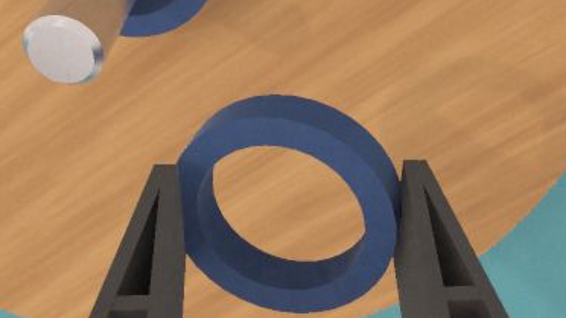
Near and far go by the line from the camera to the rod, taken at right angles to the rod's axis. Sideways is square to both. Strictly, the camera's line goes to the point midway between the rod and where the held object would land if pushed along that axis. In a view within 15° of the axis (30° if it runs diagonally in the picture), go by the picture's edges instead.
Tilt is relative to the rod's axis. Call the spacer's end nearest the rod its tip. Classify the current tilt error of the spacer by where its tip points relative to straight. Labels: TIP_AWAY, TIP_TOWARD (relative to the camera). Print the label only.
TIP_AWAY
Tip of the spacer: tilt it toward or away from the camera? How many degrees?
Toward, 4°
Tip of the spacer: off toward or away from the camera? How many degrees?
Away, 4°
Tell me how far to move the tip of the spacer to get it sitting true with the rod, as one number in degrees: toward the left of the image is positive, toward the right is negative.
10°
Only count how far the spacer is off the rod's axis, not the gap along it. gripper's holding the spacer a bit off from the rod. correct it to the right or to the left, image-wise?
to the left
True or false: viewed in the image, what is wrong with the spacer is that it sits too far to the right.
True
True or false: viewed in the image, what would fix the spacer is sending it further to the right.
False
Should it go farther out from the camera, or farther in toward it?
Farther in toward the camera, 6 mm.
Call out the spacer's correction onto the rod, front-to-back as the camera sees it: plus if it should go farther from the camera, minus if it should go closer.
-6 mm
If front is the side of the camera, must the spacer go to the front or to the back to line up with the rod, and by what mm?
To the front, 6 mm.
